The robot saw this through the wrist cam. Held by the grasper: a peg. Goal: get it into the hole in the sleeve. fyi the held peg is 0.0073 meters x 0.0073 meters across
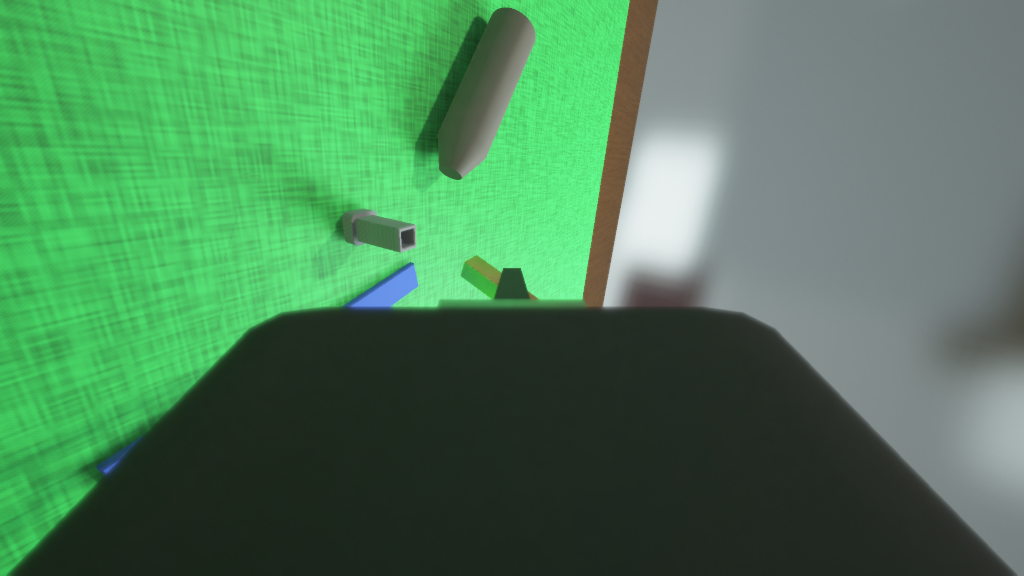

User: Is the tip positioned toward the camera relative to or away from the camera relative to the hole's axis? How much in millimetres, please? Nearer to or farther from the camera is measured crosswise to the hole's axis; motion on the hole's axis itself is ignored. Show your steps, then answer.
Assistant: Tip at (468, 265), hole at (408, 238)
Gap along the axis ≈ 39.1 mm
Pushed straight in, it lands at (391, 244)
Its miss has a component of 14.9 px toward the camera
Scale that way ≈ 1.66 px/mm
Offset = 14.9 / 1.66 = 9.0 mm
Answer: Toward, 9.0 mm
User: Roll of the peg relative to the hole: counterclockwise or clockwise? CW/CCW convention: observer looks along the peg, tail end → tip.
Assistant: Counterclockwise
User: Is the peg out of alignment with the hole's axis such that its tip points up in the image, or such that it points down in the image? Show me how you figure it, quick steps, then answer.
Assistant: Tip at (468, 265)
10 mm back along its center line: (488, 279)
If it were straight, that would be at (490, 271)
The difference has a component of 9.1 px down in the image
At about 2.73 px/mm, that's 9.1 / 2.73 = 3.3 mm
Its tail end leans asin(3.3 / 10) = 19° that way, so its tip points up in the image
Answer: Up
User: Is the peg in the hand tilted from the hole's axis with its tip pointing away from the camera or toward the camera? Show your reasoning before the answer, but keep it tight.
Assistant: Tip at (468, 265)
10 mm back along its center line: (488, 279)
If it were straight, that would be at (490, 271)
The difference has a component of 1.6 px away from the camera
At about 1.34 px/mm, that's 1.6 / 1.34 = 1.2 mm
Its tail end leans asin(1.2 / 10) = 7° that way, so its tip points toward the camera
Answer: Toward
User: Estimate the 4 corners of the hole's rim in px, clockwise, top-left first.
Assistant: (401, 231), (413, 228), (414, 244), (402, 248)
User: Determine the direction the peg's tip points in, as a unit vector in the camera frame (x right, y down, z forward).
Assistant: [-0.78, -0.56, 0.28]
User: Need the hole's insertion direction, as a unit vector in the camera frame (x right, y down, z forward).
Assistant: [-0.87, -0.24, 0.43]
